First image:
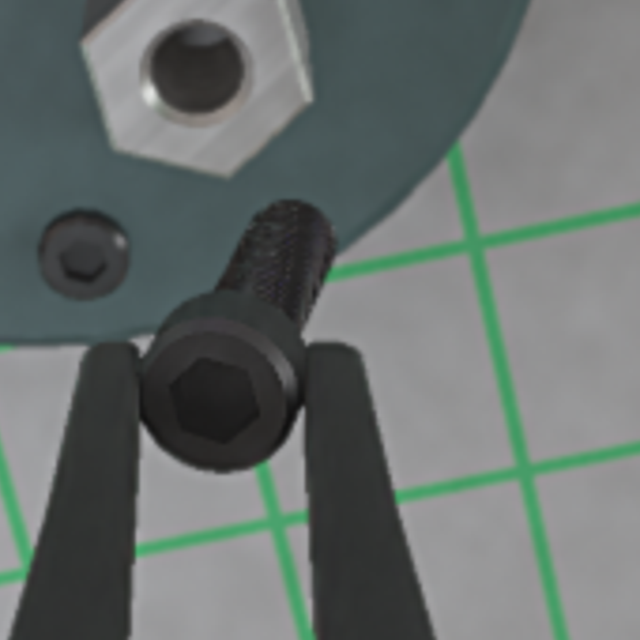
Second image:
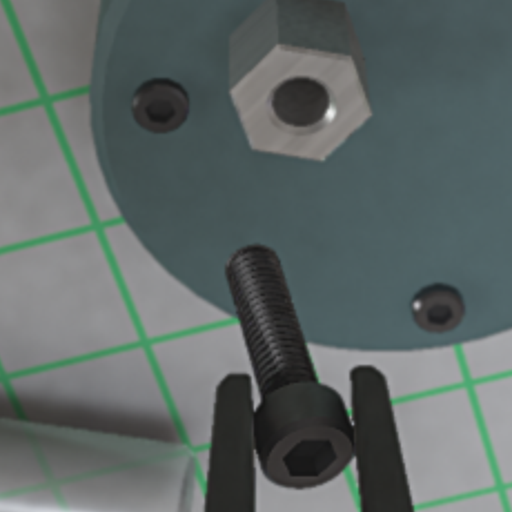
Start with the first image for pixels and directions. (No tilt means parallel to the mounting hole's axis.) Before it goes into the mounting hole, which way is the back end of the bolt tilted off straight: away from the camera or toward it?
The back end is tilted 4.8° toward the camera.
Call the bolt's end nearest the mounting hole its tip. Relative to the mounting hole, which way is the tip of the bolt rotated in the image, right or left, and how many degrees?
Right, 10.4 degrees
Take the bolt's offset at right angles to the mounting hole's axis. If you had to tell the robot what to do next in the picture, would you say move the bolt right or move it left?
I'd say move it left.
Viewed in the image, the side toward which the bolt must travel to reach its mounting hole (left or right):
Left
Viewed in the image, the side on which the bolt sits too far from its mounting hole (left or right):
Right
